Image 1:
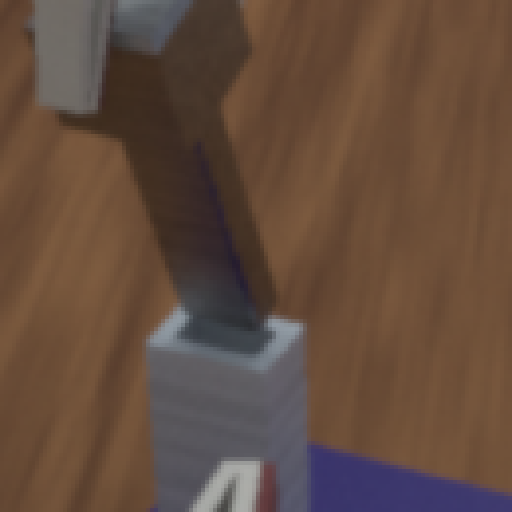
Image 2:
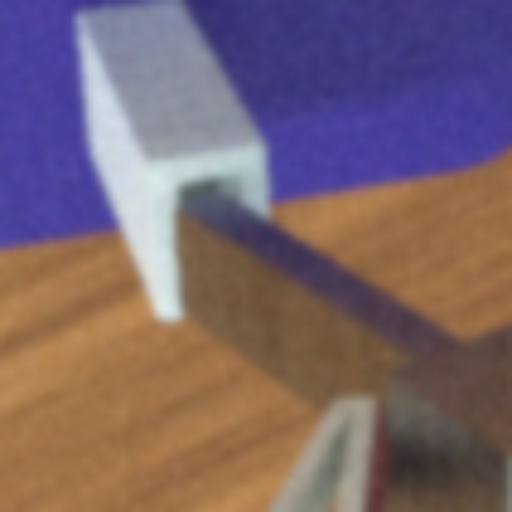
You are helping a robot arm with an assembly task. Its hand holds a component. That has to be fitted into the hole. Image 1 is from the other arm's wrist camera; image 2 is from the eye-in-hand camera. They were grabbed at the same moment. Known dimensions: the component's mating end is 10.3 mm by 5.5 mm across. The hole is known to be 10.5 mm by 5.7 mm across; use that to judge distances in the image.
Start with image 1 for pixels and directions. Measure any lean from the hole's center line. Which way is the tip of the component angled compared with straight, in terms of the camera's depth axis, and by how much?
Away from the camera, 18°
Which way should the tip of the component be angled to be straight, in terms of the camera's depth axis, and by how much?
Toward the camera, 18°
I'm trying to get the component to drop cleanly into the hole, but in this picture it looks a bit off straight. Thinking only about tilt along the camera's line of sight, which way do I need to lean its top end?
Away from the camera
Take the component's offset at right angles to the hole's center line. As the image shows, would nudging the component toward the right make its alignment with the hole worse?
Yes
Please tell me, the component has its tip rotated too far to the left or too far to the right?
Too far to the right.
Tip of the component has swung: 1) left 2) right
2
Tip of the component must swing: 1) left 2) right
1
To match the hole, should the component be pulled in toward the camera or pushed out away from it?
Pulled in
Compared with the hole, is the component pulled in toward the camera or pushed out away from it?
Pushed out
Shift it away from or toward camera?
Toward
